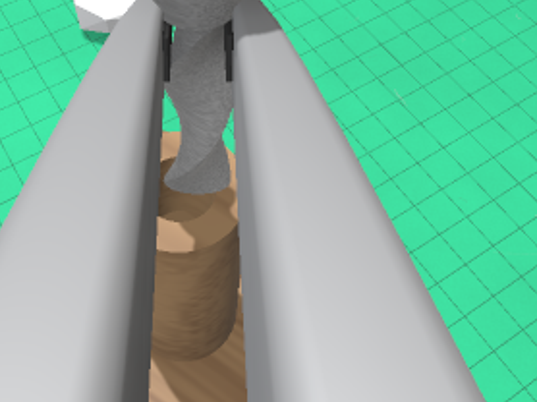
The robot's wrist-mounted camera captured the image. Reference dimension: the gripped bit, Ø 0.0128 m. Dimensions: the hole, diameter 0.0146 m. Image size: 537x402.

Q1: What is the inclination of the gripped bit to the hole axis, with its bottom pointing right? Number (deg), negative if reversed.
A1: 0
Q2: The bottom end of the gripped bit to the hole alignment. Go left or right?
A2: left
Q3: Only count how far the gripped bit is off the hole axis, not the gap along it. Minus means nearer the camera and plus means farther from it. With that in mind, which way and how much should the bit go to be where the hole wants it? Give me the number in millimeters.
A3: +2 mm
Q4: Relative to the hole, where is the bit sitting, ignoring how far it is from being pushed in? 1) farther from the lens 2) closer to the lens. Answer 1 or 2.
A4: 2
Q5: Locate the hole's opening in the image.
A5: [179, 188]
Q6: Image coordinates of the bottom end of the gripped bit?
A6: [197, 180]
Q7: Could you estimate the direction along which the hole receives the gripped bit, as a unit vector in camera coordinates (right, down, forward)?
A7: [0.00, 0.66, 0.75]
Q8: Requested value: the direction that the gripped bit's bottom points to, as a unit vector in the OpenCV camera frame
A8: [0.00, 0.66, 0.75]
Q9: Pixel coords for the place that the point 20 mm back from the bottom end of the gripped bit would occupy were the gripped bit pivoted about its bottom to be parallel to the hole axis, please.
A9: [197, 120]
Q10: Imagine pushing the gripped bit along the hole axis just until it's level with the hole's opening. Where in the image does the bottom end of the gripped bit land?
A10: [197, 195]
